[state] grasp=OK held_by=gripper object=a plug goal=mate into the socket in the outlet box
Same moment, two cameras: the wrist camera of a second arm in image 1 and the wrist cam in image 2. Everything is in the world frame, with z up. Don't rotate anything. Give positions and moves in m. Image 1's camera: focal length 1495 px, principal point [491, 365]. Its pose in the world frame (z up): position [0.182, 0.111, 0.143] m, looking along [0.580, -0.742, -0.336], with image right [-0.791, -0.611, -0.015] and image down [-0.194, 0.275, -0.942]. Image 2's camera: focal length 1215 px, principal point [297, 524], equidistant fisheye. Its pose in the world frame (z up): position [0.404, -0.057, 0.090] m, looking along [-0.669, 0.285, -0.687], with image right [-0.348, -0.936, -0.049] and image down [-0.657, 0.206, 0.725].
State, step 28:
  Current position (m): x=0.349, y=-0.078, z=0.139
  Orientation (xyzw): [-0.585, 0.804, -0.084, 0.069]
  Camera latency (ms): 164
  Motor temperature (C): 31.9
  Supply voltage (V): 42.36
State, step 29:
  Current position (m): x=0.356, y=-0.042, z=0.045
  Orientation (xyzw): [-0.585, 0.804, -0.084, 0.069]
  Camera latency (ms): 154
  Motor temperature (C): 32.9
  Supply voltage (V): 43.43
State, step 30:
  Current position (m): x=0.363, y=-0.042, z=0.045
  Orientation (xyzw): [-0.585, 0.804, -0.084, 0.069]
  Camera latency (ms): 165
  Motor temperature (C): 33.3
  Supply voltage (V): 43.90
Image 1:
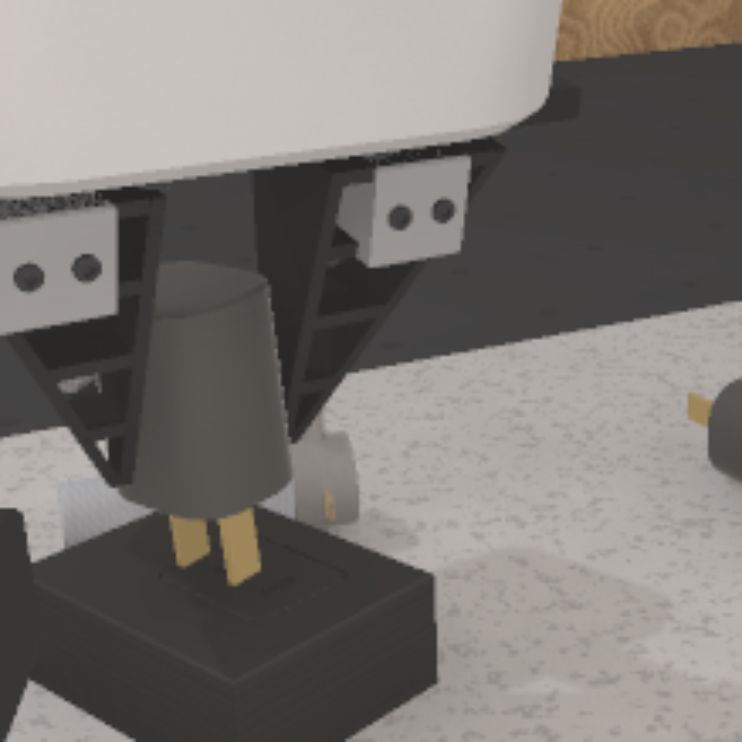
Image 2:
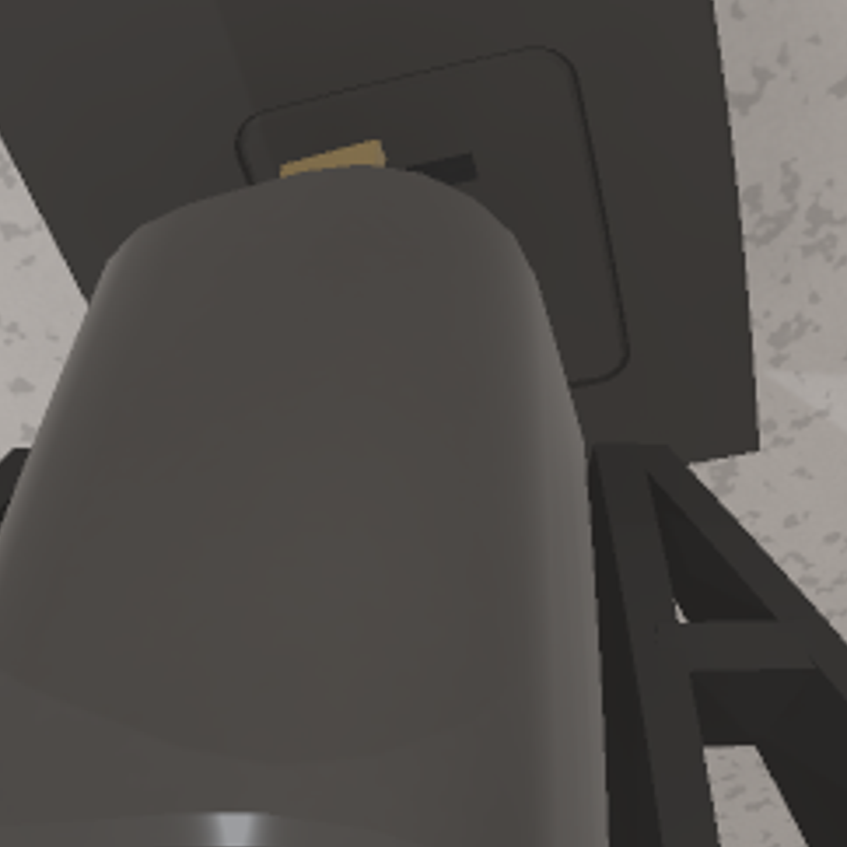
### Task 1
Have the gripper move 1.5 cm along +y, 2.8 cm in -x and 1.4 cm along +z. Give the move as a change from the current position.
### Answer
x=-0.028, y=0.015, z=0.014

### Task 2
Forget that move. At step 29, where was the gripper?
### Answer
x=0.356, y=-0.042, z=0.045

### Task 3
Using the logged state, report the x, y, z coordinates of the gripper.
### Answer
x=0.363, y=-0.042, z=0.045

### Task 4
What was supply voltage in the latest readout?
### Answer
43.90 V
